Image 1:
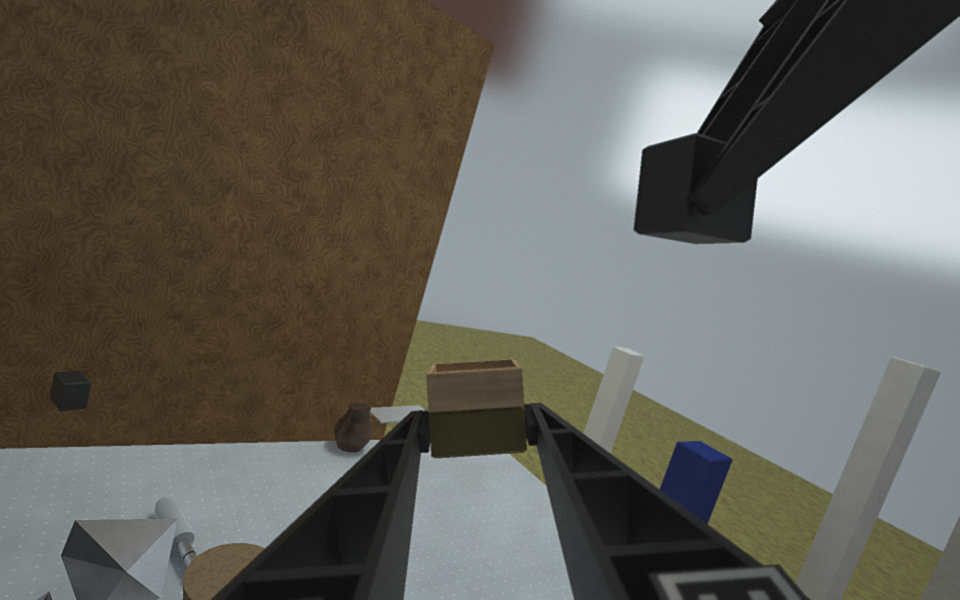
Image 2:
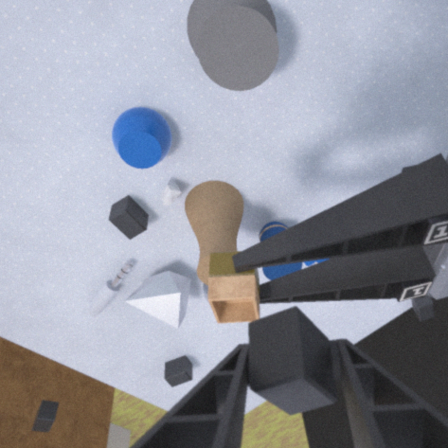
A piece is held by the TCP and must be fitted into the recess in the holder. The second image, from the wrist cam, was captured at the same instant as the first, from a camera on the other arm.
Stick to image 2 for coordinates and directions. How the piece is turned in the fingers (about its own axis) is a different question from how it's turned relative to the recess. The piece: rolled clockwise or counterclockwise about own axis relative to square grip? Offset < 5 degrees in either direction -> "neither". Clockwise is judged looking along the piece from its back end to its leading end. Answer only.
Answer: Counterclockwise

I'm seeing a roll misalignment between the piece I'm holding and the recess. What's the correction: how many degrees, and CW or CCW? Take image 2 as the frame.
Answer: 25° CW

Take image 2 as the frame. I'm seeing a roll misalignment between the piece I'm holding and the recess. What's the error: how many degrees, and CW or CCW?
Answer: 25° CCW

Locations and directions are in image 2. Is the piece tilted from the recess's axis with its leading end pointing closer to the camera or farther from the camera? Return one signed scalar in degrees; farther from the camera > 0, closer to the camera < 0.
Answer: 9

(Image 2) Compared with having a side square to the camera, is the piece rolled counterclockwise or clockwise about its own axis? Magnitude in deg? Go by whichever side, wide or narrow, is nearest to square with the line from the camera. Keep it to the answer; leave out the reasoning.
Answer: 25 degrees counterclockwise

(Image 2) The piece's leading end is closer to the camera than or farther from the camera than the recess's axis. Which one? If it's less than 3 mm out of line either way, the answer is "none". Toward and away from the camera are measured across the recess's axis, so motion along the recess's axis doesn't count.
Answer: Closer

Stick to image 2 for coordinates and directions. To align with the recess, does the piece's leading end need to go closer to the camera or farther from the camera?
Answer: Farther
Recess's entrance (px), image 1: (473, 365)
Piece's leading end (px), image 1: (690, 238)
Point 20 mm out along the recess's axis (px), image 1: (469, 298)
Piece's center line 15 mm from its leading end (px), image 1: (697, 178)
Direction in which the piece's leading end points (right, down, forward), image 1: [-0.10, 0.99, 0.04]
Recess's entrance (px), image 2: (235, 311)
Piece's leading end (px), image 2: (289, 328)
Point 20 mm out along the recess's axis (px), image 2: (234, 355)
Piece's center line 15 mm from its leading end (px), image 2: (293, 373)
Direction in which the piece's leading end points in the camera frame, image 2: [-0.10, -0.76, 0.64]
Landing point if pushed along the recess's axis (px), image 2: (285, 242)
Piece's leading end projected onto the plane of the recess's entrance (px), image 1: (698, 364)

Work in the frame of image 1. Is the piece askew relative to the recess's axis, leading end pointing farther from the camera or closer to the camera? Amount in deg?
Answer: 0 degrees
